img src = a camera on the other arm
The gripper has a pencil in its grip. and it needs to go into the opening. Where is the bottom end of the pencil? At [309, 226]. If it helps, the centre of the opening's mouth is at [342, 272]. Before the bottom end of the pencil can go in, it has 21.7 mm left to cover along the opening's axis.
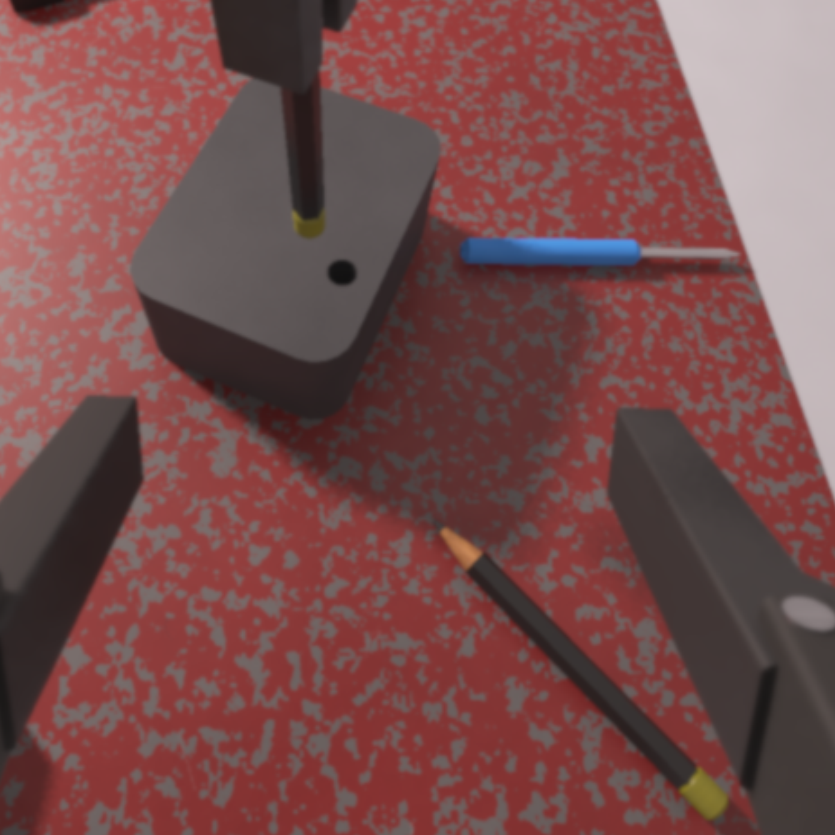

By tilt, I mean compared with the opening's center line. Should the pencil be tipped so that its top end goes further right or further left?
right
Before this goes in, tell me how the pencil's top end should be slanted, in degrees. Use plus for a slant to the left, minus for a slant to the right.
-2°
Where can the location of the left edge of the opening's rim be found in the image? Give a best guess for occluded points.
[326, 272]
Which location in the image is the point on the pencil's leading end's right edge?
[321, 227]
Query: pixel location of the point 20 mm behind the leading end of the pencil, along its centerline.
[307, 183]
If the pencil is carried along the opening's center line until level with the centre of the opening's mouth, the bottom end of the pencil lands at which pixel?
[309, 271]
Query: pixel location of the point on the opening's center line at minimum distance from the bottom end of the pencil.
[345, 228]
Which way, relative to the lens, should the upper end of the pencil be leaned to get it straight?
Away from the lens
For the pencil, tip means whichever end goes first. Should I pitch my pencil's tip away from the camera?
No.
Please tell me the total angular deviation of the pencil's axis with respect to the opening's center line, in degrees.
4°
